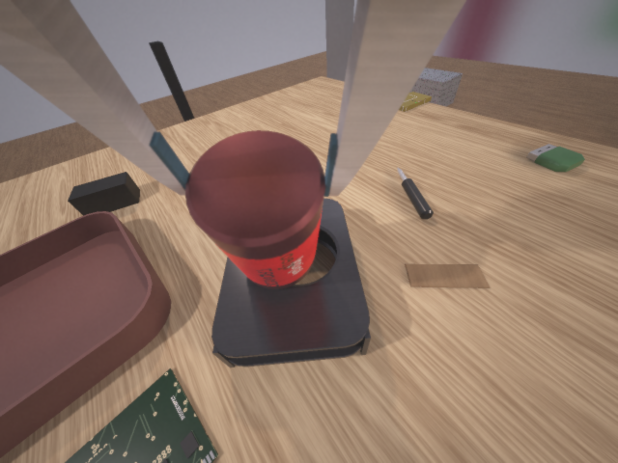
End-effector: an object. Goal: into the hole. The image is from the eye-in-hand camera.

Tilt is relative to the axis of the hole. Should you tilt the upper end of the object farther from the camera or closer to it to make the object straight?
farther
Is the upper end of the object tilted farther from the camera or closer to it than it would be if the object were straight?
closer
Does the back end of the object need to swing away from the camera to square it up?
Yes
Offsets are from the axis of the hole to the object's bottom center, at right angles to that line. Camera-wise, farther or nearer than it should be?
Nearer
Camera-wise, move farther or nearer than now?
Farther
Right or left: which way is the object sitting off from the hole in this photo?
left
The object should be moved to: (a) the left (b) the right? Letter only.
b
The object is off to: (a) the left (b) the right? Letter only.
a
